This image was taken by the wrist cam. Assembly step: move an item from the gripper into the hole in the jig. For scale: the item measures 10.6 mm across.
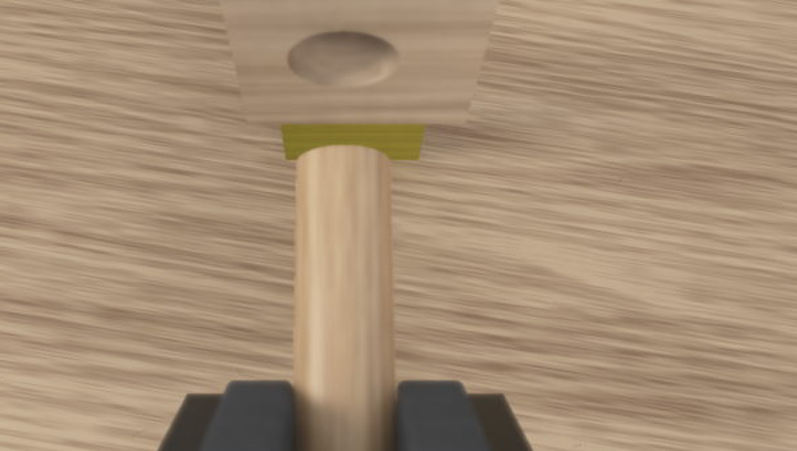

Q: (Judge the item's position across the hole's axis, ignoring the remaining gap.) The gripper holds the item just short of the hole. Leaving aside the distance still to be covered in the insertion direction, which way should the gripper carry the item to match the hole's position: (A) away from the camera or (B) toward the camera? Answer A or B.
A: A

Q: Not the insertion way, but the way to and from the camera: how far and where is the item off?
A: 1 mm too close to the camera
